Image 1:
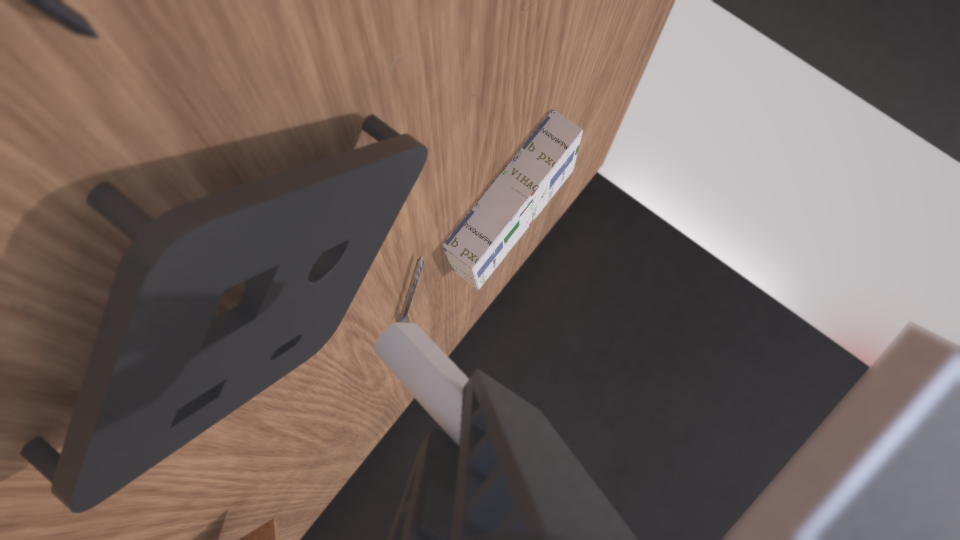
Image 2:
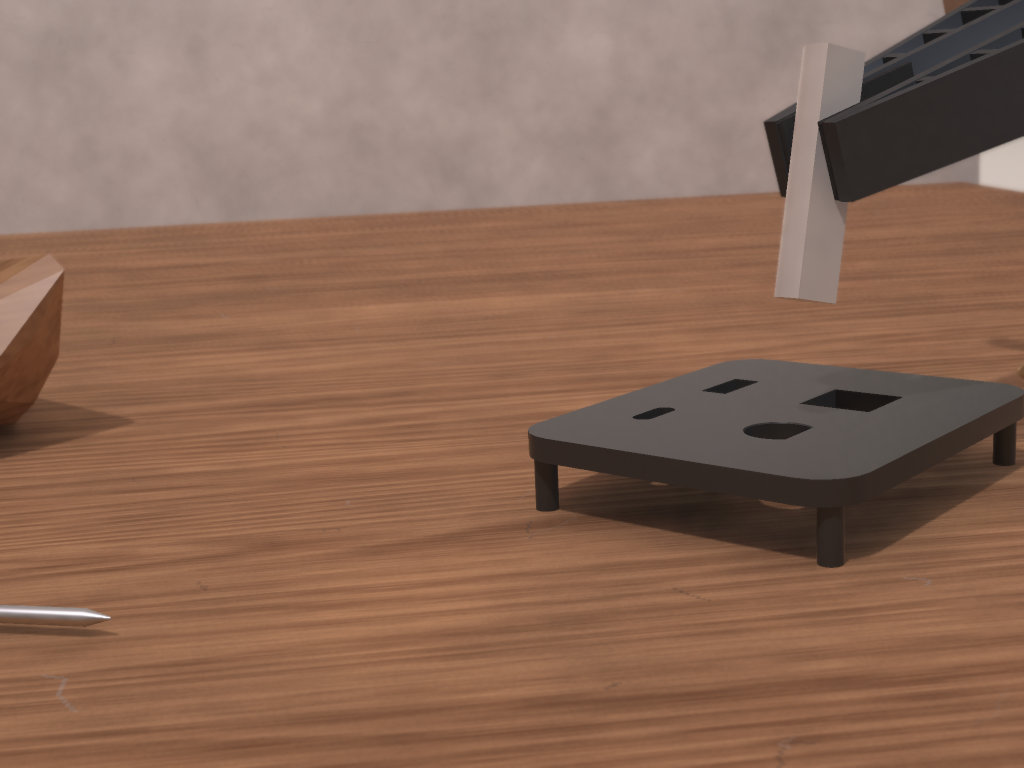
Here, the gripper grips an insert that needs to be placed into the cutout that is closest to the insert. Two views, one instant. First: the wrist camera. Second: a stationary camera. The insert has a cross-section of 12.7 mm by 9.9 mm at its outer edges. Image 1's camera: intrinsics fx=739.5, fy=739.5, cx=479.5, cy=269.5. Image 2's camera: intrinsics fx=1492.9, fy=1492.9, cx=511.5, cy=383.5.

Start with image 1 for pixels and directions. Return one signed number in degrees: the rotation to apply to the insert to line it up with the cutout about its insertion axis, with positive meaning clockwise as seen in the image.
-20
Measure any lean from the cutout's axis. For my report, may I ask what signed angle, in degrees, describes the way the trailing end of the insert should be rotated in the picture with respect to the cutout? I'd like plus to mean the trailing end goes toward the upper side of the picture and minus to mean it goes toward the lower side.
+8°
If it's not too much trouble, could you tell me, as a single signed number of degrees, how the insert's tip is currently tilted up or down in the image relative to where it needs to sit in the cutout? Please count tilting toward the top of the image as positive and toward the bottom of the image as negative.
+8°
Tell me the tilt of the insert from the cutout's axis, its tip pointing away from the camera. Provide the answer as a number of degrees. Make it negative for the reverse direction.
+11
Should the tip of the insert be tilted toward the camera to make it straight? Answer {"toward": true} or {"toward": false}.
{"toward": true}
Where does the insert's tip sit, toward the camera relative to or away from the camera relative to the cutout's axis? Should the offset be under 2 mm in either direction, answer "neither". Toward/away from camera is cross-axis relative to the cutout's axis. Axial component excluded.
toward
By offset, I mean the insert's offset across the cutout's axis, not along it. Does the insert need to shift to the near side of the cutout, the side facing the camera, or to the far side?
far
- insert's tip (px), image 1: (395, 334)
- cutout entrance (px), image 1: (329, 259)
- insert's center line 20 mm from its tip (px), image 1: (453, 396)
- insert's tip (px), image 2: (805, 300)
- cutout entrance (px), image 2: (779, 430)
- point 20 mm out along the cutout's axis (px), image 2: (778, 334)
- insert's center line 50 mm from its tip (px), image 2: (833, 57)
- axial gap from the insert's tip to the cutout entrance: 26 mm
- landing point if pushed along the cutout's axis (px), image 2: (805, 422)
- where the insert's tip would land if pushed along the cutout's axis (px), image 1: (310, 266)
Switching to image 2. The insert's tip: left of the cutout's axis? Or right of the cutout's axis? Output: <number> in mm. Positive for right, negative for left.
+5
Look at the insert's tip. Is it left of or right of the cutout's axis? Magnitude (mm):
right, 5 mm
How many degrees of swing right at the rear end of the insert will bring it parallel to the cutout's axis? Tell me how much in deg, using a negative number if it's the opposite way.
-7
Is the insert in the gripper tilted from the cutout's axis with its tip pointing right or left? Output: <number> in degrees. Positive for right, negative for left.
-7
